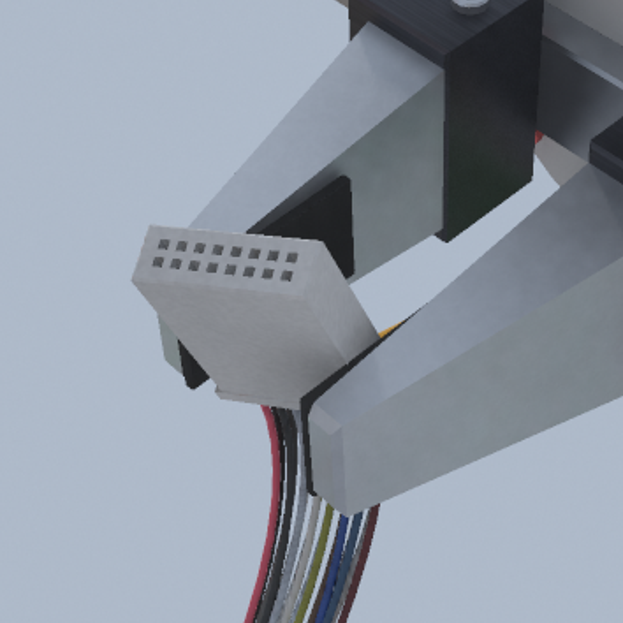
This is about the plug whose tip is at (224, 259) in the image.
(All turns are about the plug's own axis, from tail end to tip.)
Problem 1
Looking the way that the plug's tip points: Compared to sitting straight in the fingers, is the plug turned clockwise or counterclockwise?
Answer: clockwise

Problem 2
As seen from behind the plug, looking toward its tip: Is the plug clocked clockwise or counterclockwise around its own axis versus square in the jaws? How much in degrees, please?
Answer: clockwise, 30 degrees

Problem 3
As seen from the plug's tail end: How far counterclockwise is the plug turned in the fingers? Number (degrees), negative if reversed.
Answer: -30

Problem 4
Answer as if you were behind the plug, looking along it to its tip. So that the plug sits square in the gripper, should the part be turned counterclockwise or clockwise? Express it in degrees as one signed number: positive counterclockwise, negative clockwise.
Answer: 30
